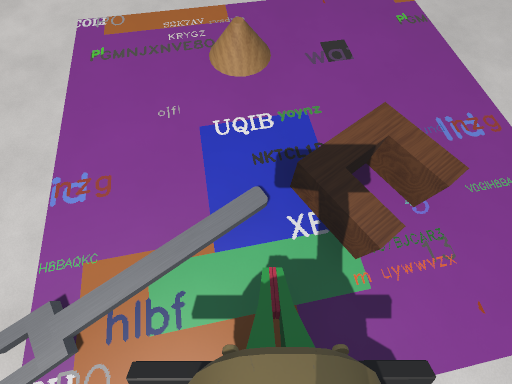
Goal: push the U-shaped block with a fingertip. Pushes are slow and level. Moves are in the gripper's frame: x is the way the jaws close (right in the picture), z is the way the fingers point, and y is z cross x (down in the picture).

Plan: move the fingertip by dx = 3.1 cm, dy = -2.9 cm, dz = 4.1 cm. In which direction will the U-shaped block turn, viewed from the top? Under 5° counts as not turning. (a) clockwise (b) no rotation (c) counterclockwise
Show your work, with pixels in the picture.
The push goes from (272, 270) to (320, 185).
In the picture, it goes mostly up.
The center of mass is at (364, 172).
The push's line passes left of the center of mass.
Pushing up, left of the center of mass, turns it clockwise.
Answer: a
